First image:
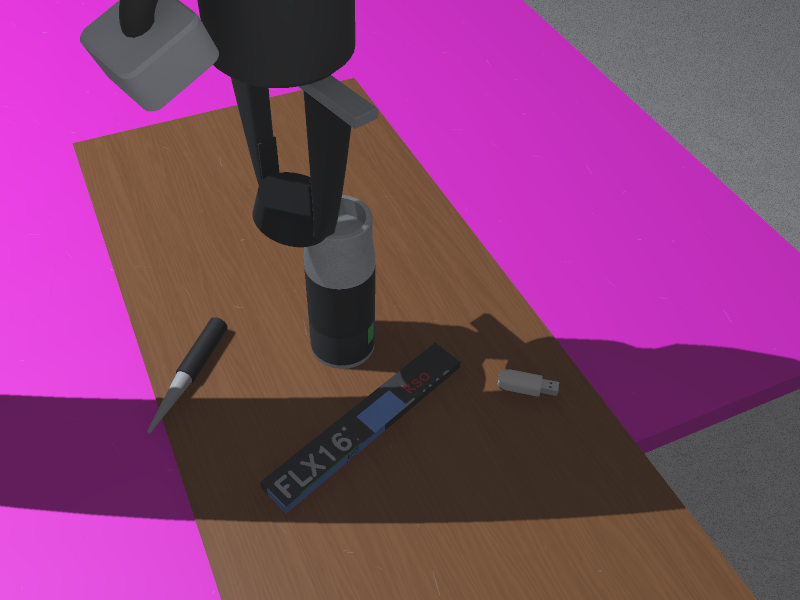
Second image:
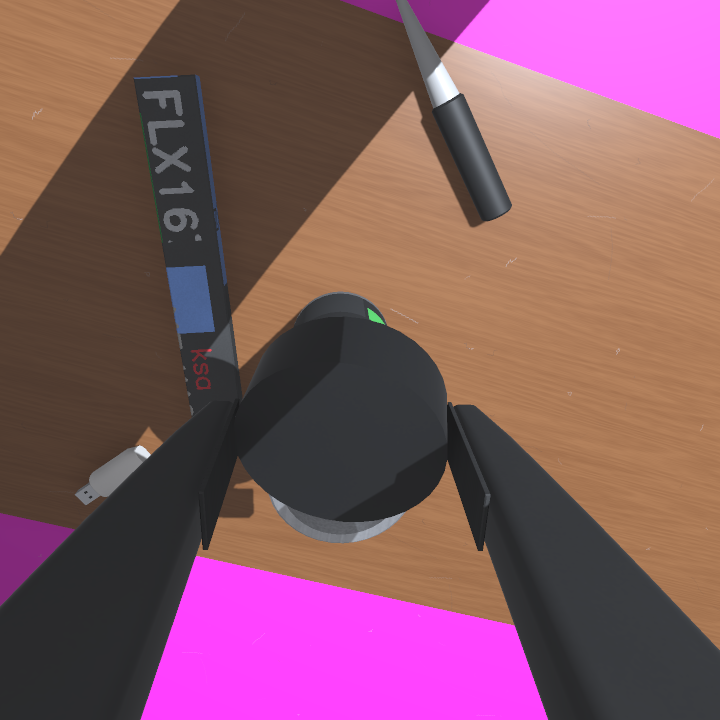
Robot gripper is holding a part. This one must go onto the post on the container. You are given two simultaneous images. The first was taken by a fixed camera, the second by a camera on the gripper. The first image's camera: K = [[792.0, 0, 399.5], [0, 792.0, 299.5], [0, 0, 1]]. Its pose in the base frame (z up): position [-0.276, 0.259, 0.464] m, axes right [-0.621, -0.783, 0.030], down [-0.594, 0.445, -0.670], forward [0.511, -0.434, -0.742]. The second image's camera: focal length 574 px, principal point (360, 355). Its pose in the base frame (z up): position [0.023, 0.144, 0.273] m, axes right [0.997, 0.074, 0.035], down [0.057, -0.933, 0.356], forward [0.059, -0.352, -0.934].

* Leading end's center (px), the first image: (291, 220)
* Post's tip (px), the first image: (338, 216)
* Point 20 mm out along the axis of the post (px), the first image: (337, 191)
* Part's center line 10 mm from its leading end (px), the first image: (295, 207)
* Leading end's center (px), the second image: (349, 399)
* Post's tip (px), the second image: (341, 483)
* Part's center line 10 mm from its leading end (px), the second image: (343, 427)
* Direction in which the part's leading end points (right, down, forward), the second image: [0.12, -0.56, 0.82]
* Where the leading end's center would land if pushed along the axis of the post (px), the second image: (348, 375)
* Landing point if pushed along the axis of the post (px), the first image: (293, 238)
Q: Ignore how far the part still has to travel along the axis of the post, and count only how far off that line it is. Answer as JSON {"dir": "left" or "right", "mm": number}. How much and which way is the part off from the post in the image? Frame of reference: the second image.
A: {"dir": "right", "mm": 2}
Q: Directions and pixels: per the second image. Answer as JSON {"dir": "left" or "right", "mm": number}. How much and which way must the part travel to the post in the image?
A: {"dir": "left", "mm": 2}
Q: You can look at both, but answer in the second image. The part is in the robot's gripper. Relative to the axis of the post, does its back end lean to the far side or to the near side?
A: Far side
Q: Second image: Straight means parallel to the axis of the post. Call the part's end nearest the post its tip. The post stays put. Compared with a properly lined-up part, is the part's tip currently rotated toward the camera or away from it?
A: The tip is rotated 13.6° toward the camera.
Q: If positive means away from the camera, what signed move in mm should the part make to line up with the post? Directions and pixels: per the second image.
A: +33 mm
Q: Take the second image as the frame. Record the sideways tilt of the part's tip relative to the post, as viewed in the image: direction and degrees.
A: Right, 8.7°
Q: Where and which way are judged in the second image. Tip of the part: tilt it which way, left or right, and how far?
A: 8.7° to the left
